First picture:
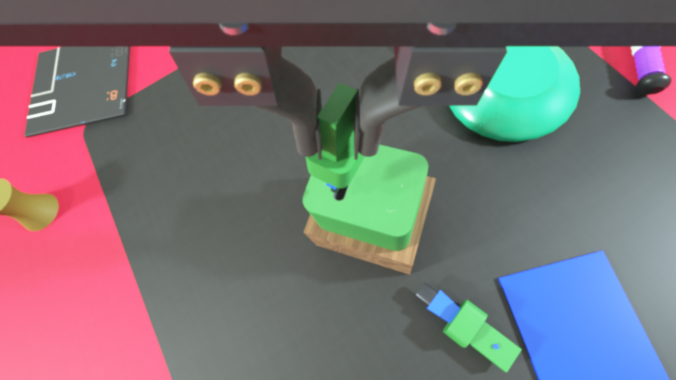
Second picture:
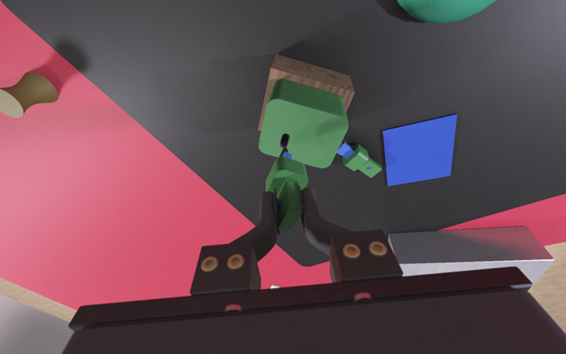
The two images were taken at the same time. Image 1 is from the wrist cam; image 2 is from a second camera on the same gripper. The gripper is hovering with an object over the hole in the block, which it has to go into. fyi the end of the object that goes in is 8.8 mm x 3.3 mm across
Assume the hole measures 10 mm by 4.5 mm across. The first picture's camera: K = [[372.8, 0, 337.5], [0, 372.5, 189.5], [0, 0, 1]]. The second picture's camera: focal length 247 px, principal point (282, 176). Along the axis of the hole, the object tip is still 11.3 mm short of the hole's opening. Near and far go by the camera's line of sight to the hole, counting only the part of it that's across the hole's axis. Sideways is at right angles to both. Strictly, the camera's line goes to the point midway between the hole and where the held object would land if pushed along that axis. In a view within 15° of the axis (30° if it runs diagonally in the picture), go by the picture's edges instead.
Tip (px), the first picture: (337, 183)
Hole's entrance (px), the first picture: (341, 189)
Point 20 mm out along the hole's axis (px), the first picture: (334, 171)
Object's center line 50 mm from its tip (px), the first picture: (337, 110)
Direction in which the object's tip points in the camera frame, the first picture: [0.00, 0.39, 0.92]
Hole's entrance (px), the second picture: (284, 140)
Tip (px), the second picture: (283, 153)
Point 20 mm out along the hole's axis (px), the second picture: (281, 160)
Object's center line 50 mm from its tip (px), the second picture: (289, 214)
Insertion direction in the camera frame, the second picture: [0.09, -0.64, 0.76]
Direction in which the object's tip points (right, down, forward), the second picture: [-0.05, -0.59, 0.81]
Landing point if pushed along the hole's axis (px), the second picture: (284, 143)
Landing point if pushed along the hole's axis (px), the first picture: (341, 193)
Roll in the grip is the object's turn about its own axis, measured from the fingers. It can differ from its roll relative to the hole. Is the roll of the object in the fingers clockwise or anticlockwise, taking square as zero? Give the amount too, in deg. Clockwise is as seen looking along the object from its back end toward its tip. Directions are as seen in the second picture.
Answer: Clockwise, 27°
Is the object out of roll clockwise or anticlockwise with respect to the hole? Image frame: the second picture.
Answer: Clockwise
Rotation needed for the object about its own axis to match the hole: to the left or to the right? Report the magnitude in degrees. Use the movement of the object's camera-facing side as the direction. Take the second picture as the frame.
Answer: Left, 9°
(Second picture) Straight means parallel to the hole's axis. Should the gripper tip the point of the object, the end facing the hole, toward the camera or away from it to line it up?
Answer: Toward the camera
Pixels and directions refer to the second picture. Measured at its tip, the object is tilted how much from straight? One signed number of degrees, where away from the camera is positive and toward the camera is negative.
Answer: +5°
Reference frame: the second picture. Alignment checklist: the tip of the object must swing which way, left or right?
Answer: right
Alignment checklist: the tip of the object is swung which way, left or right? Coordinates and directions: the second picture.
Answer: left
